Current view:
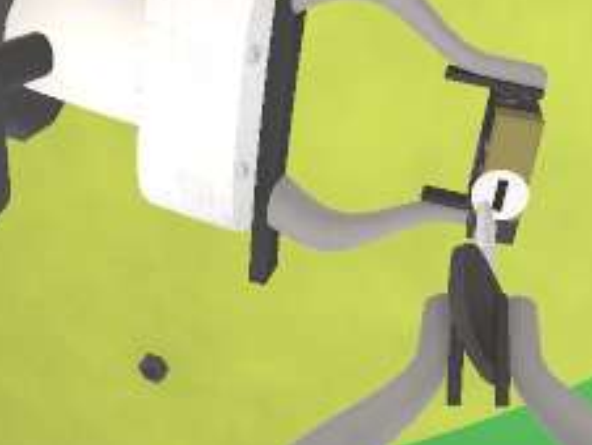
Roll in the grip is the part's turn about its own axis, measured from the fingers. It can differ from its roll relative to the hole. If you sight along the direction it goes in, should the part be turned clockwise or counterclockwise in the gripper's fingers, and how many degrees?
Clockwise, 23 degrees
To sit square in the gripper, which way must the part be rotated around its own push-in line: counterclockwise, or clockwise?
It must be rotated clockwise, by 23 degrees.
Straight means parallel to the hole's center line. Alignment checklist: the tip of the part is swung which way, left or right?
right
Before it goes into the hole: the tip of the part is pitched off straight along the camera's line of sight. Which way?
Toward the lens
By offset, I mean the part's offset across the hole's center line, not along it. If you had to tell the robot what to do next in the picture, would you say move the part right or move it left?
I'd say move it right.
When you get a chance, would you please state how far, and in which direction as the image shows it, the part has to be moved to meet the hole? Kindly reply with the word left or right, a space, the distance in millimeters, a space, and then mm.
right 4 mm
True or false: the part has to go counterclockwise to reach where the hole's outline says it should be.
False.
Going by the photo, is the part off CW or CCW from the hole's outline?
It's off 33° CCW.
